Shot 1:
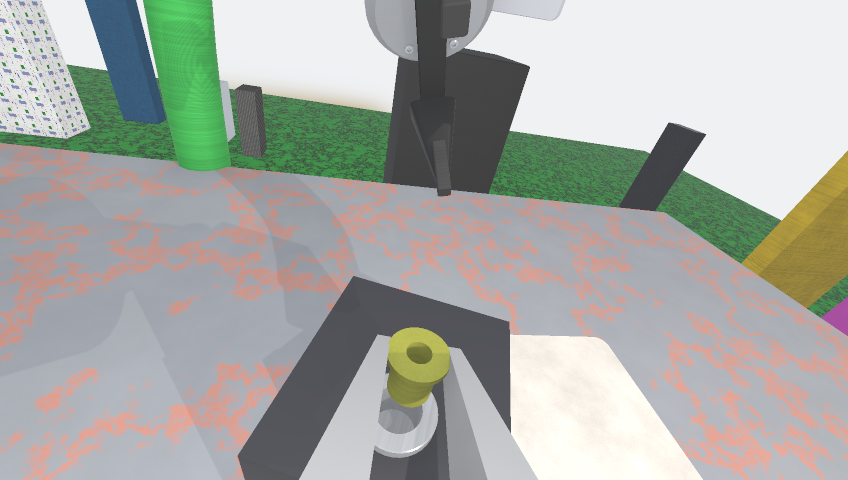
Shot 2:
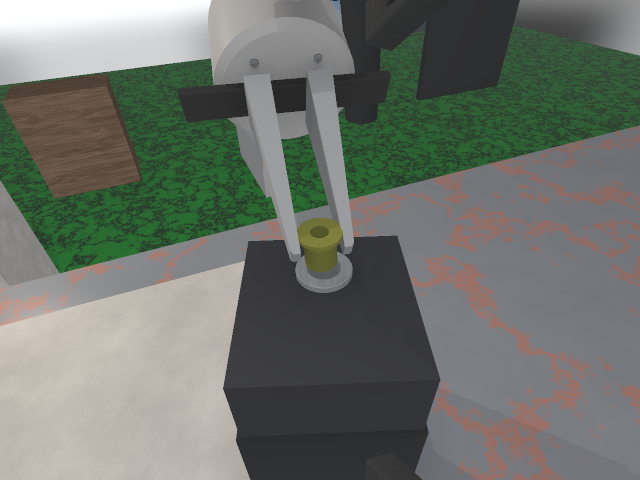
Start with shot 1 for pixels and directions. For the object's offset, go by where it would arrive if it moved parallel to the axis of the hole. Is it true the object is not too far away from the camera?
No

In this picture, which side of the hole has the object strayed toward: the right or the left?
It has strayed toward the right.

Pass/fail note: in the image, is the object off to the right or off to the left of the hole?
Off to the right

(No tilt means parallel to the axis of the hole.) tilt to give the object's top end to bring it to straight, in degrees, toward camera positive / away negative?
+2°

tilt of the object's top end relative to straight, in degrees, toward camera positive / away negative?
-2°

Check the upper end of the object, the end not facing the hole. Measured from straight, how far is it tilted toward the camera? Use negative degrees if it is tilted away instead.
-2°
